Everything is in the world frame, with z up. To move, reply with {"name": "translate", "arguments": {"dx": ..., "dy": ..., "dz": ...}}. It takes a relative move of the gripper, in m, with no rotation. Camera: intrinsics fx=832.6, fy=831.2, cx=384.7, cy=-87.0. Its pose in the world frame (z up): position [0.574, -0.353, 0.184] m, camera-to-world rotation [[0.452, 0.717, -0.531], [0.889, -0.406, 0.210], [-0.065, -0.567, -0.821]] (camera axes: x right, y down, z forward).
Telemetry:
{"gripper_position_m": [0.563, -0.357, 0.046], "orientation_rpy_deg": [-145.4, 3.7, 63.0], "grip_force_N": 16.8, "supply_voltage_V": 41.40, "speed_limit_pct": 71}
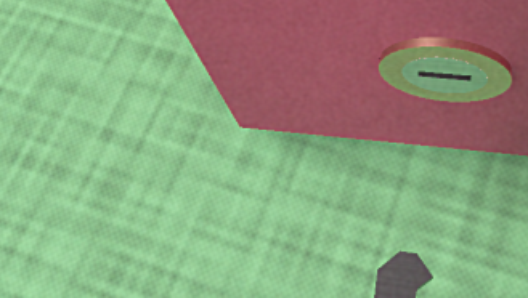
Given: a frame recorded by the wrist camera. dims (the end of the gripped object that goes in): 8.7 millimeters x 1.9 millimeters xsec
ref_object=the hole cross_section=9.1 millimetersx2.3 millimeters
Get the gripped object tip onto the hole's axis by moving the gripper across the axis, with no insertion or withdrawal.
{"name": "translate", "arguments": {"dx": 0.002, "dy": 0.003, "dz": 0.000}}
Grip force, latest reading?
16.8 N
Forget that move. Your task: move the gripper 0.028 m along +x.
{"name": "translate", "arguments": {"dx": 0.028, "dy": 0.000, "dz": 0.000}}
